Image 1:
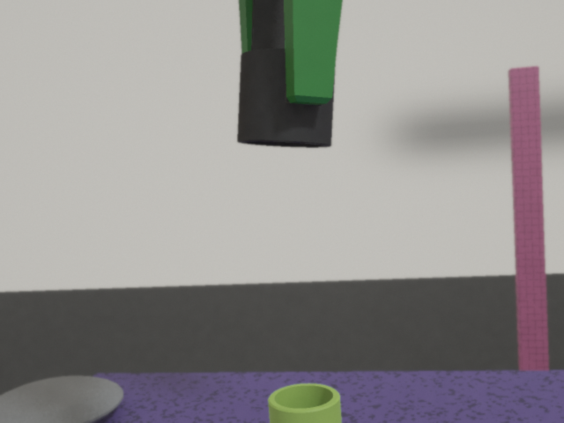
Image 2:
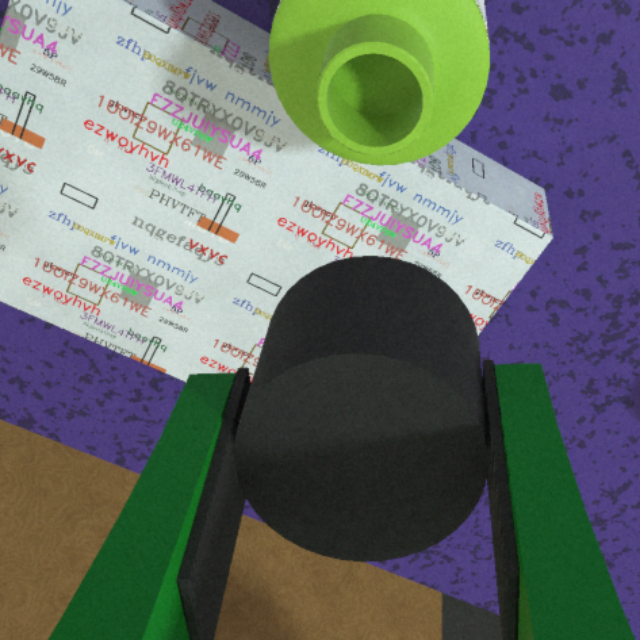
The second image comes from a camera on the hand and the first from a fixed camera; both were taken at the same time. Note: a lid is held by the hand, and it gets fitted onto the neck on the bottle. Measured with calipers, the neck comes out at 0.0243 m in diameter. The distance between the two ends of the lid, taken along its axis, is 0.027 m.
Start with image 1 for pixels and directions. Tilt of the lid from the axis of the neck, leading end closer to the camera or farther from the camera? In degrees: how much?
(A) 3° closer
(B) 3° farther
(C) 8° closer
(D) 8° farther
A
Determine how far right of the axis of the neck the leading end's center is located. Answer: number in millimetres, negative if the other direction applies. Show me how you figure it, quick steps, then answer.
Leading end at (284,144), neck at (303,396)
Gap along the axis ≈ 84.6 mm
Pushed straight on, it lands at (302,401)
Its miss has a component of 2.0 px left
Scale that way ≈ 3.0 px/mm
Offset = 2.0 / 3.0 = 0.7 mm
Answer: -0.7
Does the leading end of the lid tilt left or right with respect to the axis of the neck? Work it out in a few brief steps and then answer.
Leading end at (284,144)
10 mm back along its center line: (285,112)
If it were straight, that would be at (281,112)
The difference has a component of 3.7 px right
At about 3.16 px/mm, that's 3.7 / 3.16 = 1.2 mm
Its back end leans asin(1.2 / 10) = 7° that way, so its leading end points left
Answer: left
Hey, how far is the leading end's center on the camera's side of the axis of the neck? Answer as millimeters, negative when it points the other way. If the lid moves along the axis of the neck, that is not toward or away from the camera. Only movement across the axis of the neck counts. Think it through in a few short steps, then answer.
Image 1: leading end at (284,144), neck at (303,396)
Image 2: leading end at (373,353), neck at (374,101)
Let g be the gap along the axis, d the offset away from image 1's camera, and s the offset to the right in image 1
s ≈ -0.7 mm
In image 1 it looks 76.9 mm out along the axis: 0.93 g + 0.37 d = 76.9
In image 2 it looks 3.9 mm across the axis (right is positive): -0.98 d + 0.21 s = 3.9
Solving: g = 84.3 mm, d = -4.1 mm
Answer: 4.1
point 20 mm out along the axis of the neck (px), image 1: (299,338)
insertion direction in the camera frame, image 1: [0.07, 0.99, 0.09]
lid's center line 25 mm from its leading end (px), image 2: (362,454)
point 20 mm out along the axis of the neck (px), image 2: (369,143)
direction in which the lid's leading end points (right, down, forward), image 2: [0.02, -0.53, 0.85]
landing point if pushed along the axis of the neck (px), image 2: (392,111)
